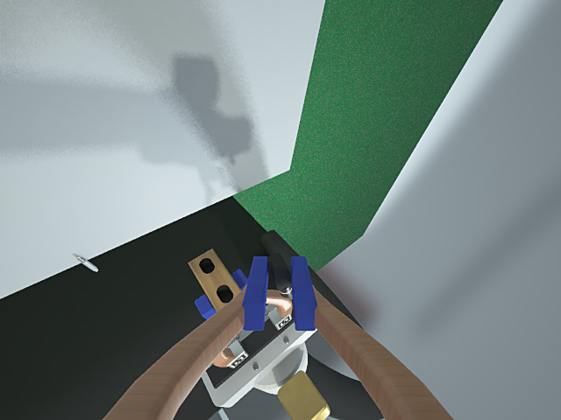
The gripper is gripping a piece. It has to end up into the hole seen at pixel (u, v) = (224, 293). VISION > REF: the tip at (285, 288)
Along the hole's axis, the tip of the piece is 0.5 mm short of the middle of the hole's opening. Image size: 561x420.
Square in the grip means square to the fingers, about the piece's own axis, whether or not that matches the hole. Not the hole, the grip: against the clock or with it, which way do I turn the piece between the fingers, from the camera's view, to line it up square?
with

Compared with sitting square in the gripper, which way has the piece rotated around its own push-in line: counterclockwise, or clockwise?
It has rotated counterclockwise, by 20 degrees.

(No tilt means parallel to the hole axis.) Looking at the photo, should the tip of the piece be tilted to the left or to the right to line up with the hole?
To the left.

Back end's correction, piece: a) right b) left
a

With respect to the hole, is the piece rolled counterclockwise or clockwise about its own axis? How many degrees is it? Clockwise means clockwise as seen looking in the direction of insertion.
Clockwise, 17°

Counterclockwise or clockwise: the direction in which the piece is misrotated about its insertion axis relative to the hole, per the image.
clockwise

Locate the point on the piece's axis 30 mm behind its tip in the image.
(276, 261)

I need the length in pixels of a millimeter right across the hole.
1.9

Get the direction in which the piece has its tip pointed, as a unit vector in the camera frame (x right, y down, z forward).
[0.15, 0.63, 0.76]

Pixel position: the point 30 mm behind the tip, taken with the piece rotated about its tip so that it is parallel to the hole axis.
(283, 259)

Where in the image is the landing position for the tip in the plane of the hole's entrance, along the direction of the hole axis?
(285, 289)
